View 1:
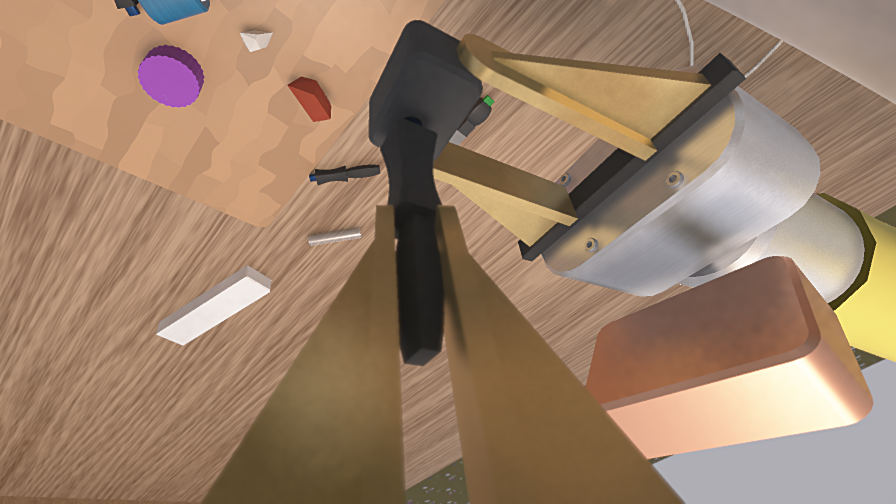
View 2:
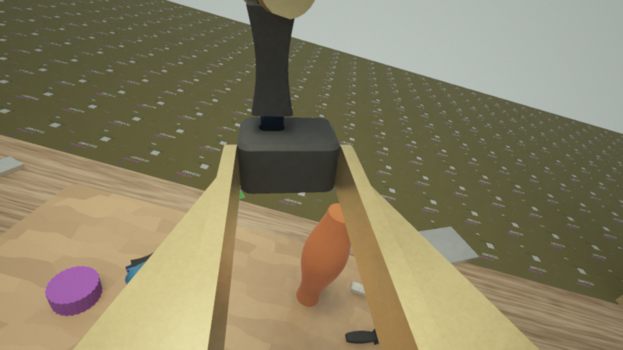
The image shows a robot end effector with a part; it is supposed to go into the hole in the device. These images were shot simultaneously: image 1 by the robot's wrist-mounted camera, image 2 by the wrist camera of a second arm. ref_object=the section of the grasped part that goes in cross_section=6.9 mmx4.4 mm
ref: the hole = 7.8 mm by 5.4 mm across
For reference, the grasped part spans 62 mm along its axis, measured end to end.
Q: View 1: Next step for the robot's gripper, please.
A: It's lined up and straight, so push it straight in.

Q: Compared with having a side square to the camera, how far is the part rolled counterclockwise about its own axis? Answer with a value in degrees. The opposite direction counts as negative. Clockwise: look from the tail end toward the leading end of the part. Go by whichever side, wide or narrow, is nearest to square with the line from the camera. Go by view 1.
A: -29

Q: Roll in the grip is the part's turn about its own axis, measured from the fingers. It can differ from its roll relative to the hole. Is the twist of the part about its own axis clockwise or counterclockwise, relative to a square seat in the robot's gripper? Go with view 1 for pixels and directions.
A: clockwise

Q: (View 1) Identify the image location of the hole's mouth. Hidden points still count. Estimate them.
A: [409, 129]

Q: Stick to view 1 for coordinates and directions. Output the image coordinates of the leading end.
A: [407, 128]

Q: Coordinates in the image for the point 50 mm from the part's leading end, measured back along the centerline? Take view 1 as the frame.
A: [418, 297]

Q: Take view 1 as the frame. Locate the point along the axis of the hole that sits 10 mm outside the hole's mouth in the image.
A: [410, 155]

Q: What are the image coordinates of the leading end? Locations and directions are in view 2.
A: [272, 126]

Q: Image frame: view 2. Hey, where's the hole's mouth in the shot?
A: [271, 127]

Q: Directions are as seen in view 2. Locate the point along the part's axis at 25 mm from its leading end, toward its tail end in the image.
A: [271, 36]

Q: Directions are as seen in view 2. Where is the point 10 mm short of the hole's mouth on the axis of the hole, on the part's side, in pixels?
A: [271, 95]

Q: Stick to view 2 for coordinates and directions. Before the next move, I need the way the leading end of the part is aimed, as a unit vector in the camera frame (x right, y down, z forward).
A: [-0.07, 0.81, 0.58]

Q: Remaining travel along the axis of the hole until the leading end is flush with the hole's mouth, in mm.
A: 0.2 mm

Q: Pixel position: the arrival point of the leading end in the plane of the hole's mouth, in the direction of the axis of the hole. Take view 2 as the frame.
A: [272, 126]

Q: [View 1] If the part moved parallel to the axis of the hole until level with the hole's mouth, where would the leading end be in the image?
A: [407, 128]

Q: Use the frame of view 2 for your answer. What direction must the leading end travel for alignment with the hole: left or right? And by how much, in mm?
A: left, 0.1 mm
